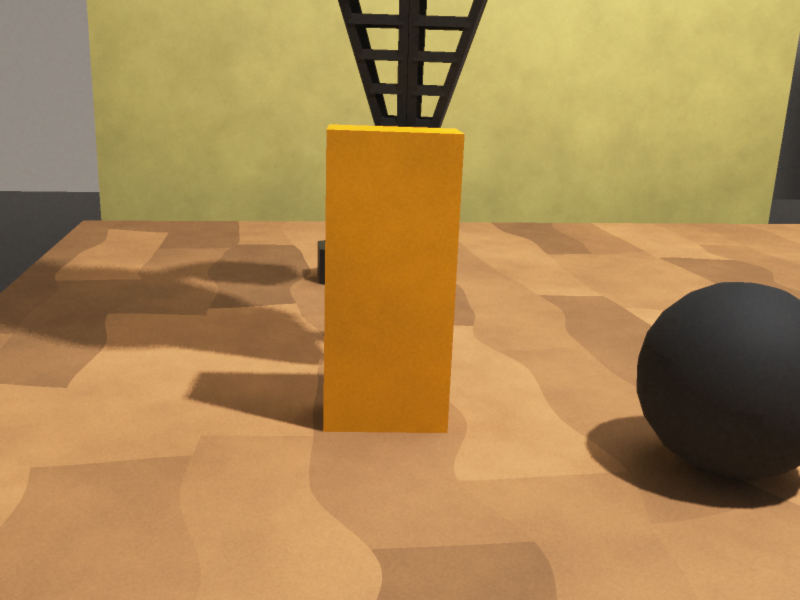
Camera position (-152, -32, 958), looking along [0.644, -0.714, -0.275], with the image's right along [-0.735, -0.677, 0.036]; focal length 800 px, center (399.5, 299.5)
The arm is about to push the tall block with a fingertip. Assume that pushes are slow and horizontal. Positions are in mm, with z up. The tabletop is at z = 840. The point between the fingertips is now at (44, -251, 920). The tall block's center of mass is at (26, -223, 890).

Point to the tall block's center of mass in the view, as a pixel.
(389, 281)
